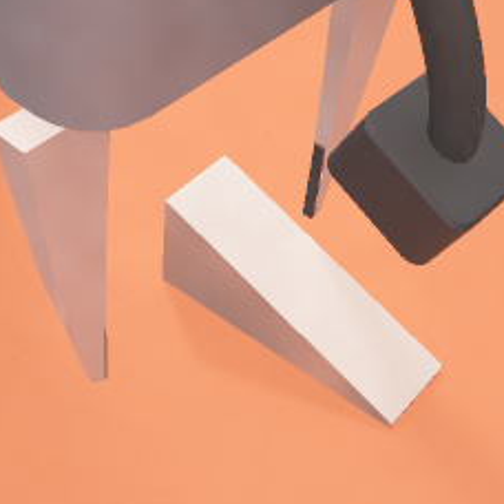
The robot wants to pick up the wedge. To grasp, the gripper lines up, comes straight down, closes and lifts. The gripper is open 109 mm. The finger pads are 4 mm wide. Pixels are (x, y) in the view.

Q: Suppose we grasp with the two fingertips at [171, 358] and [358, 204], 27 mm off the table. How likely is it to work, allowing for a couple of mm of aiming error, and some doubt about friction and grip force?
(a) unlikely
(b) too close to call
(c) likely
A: b
